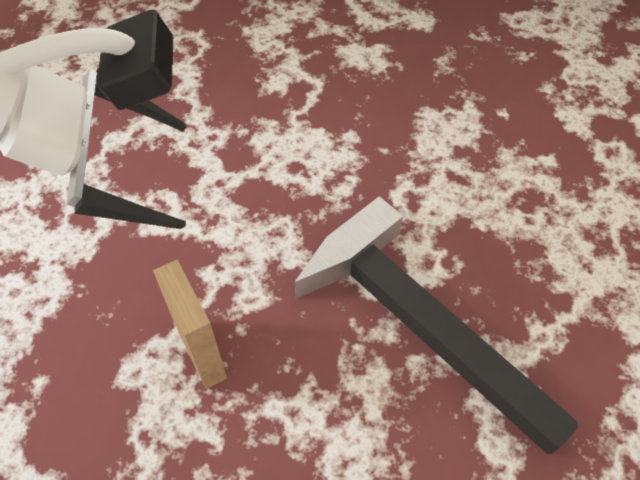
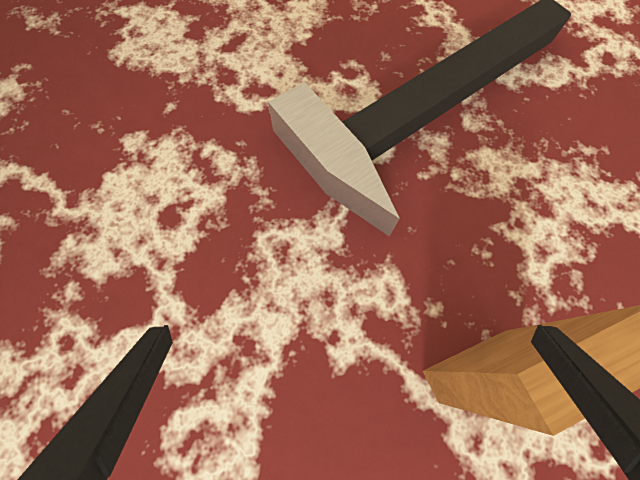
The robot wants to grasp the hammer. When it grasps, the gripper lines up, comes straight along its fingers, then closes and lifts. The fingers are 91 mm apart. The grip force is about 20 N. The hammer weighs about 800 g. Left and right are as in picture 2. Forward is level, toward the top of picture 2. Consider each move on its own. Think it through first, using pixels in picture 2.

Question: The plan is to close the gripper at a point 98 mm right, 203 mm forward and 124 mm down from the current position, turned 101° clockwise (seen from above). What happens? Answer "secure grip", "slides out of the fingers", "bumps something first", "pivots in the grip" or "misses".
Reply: Open fingertips: [448, 129] and [455, 40]
Their height above the table: 13 mm
Way in: clear.
The fingers overlap it by 20 mm from their tips.
They meet a corner or a slope.
That's too steep for friction to hold.
Answer: slides out of the fingers

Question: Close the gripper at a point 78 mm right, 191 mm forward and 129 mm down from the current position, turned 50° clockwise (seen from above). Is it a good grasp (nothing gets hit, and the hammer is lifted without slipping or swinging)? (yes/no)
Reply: Open fingertips: [387, 64] and [470, 136]
Their height above the table: 7 mm
Way in: clear.
The fingers overlap it by 28 mm from their tips.
Width at the pads: 28 mm
Once gripped, the pads press on it head-on.
Weight: about 800 g
Center of mass: [343, 142]
That's more twist than the pads can resist.
Answer: no

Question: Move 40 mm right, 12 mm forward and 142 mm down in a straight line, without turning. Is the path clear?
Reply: Path of the gripper's tip: [353, 333] to [391, 333]
Height above the table: 136 mm to -6 mm
After 37 mm, a finger hits the tall block at [532, 366].
Answer: No.
